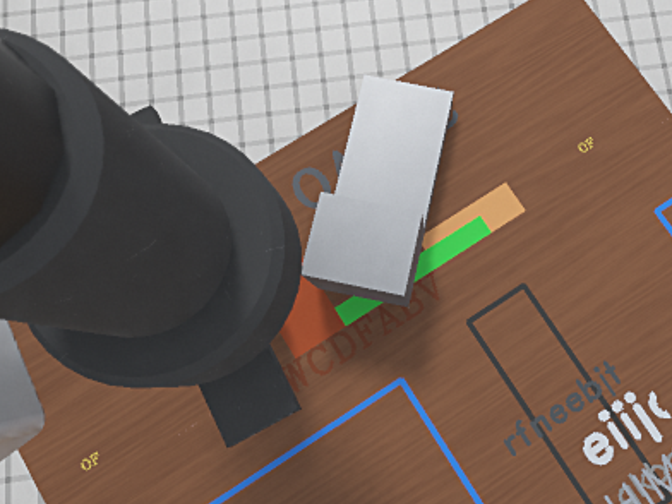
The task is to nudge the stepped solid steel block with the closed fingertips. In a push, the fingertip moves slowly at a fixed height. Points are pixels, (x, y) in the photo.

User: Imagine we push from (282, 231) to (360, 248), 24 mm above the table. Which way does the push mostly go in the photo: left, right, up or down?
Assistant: right

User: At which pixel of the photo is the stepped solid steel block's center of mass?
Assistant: (378, 211)

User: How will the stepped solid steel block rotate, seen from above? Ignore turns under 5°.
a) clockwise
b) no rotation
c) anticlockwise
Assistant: c
